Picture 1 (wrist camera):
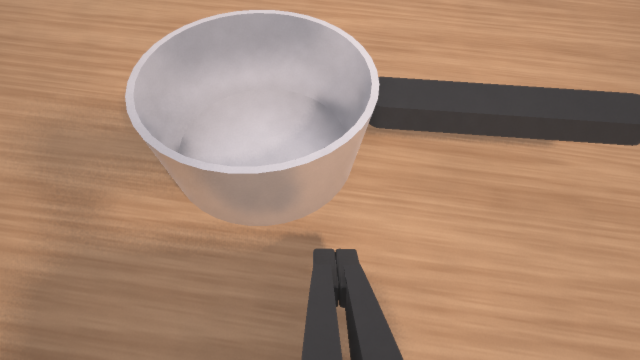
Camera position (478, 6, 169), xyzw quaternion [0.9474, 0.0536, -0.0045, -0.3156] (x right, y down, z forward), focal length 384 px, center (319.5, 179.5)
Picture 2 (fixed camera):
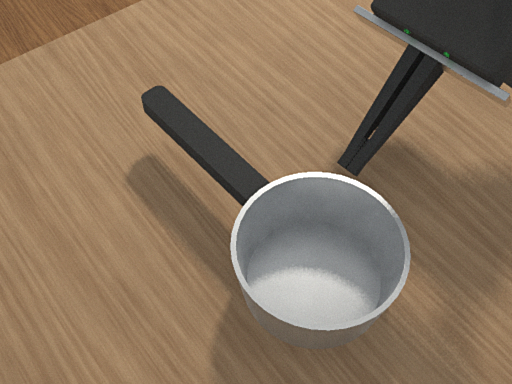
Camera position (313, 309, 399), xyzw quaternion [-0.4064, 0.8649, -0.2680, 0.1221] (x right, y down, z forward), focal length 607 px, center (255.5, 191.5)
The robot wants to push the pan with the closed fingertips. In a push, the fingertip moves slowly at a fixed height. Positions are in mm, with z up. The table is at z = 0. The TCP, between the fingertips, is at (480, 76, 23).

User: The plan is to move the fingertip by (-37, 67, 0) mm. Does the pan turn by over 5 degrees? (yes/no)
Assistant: yes

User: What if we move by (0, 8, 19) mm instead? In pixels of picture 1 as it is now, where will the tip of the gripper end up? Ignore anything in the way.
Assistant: (339, 217)

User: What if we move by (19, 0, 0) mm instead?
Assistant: (380, 262)
